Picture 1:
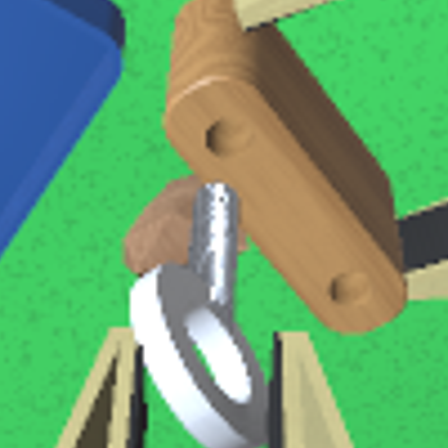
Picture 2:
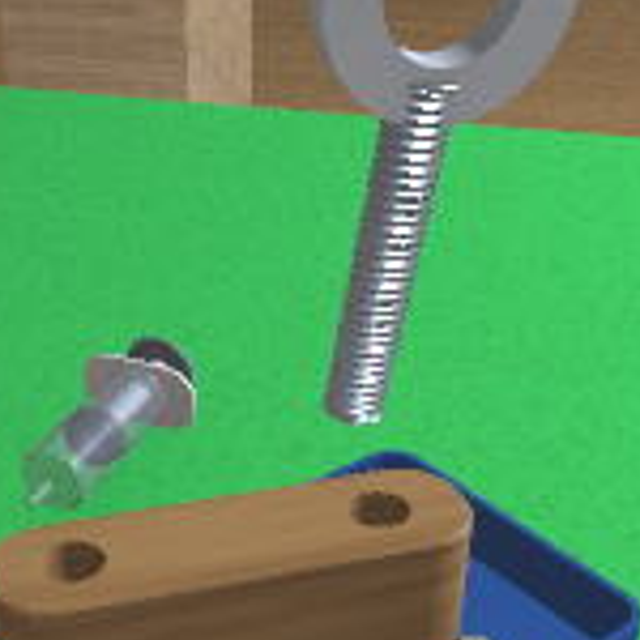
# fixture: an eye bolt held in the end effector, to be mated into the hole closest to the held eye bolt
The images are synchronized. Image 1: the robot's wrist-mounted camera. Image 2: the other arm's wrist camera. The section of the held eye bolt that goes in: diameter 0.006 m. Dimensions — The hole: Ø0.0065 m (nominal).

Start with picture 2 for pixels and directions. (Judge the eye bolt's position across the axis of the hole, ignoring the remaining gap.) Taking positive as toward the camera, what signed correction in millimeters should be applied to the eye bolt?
+2 mm
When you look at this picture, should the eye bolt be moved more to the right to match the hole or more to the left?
right
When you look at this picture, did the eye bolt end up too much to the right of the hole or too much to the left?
left
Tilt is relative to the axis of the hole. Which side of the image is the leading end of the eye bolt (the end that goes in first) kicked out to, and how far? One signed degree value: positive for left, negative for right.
9°
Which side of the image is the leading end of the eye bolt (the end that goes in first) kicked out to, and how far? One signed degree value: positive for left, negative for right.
9°
